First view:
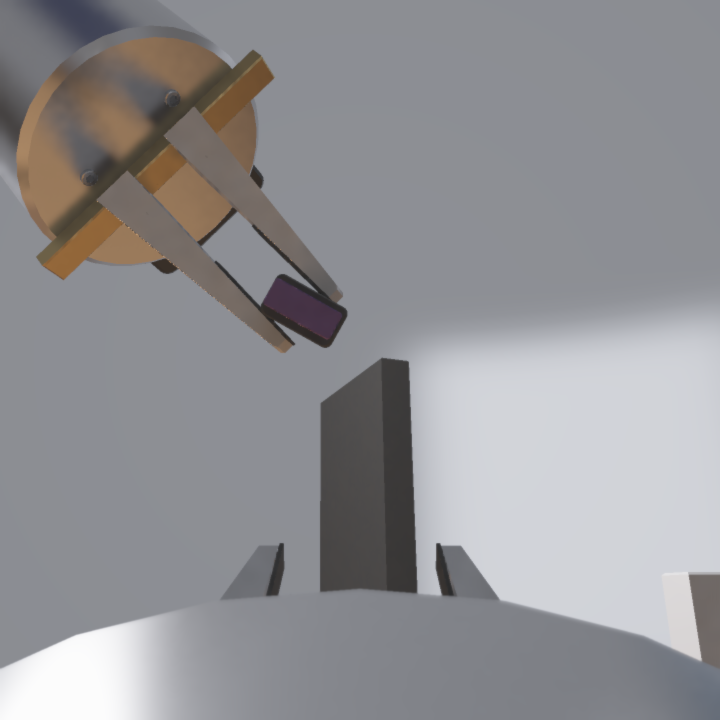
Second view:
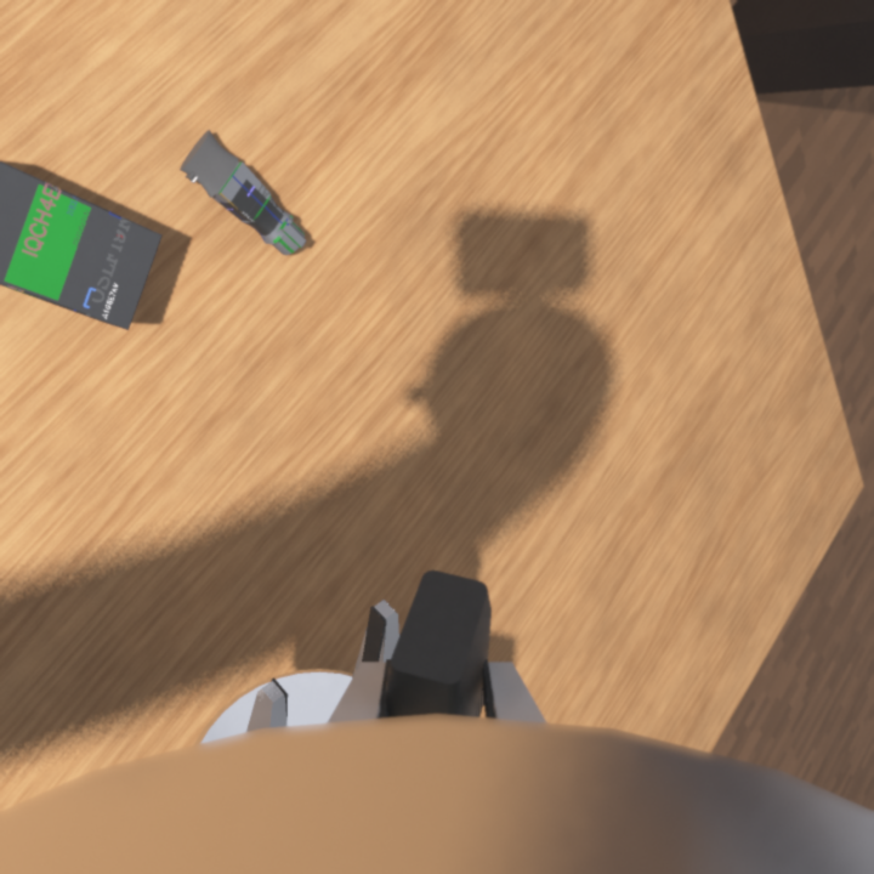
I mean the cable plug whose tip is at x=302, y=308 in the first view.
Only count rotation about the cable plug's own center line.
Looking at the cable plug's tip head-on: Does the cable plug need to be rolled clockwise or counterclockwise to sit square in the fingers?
Clockwise

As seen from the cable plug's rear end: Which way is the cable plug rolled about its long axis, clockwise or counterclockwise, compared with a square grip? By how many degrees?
Clockwise, 17 deg
